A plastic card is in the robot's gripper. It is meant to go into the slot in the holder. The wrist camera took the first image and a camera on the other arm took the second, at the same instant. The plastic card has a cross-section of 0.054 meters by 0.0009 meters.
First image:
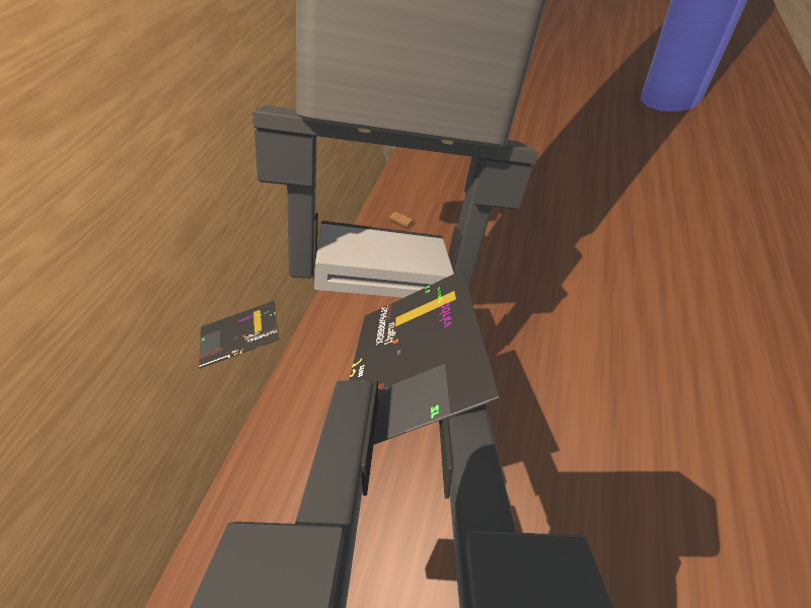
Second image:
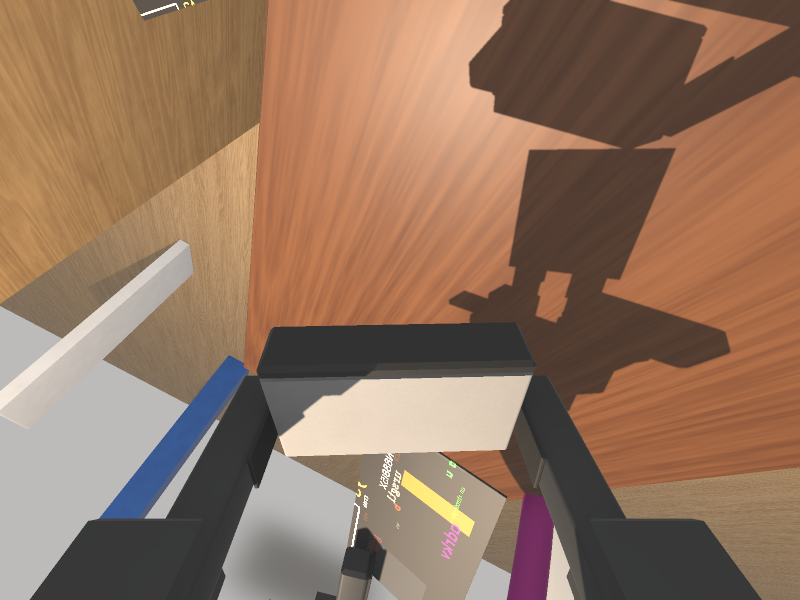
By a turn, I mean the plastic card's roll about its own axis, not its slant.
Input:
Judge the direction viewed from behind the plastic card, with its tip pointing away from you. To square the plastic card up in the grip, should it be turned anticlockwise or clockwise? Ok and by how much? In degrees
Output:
clockwise, 29 degrees
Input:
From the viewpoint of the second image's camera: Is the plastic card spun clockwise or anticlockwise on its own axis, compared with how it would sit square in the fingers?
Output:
clockwise
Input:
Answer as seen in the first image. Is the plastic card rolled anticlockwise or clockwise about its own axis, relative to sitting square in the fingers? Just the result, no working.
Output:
anticlockwise
